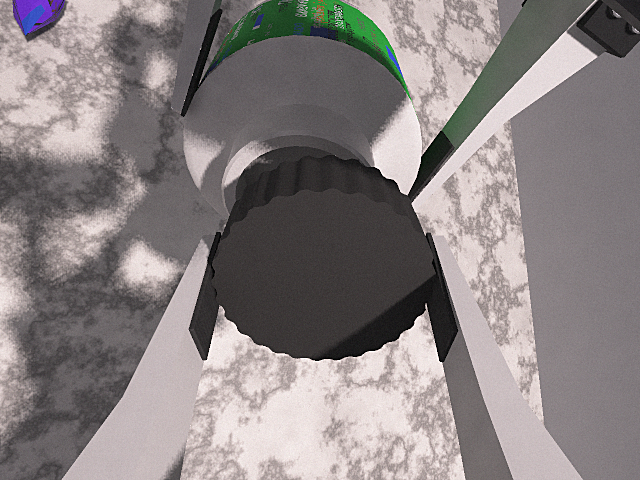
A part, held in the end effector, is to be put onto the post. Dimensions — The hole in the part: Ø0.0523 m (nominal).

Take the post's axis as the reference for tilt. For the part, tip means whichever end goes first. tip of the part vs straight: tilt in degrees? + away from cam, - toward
+11°

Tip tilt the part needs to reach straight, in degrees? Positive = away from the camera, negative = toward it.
-11°

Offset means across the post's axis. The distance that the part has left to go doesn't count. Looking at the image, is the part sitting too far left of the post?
No

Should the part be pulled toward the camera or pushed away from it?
pulled

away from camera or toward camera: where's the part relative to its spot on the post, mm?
away from camera, 2.7 mm

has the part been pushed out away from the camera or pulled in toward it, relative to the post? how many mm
pushed out away from the camera, 2.7 mm
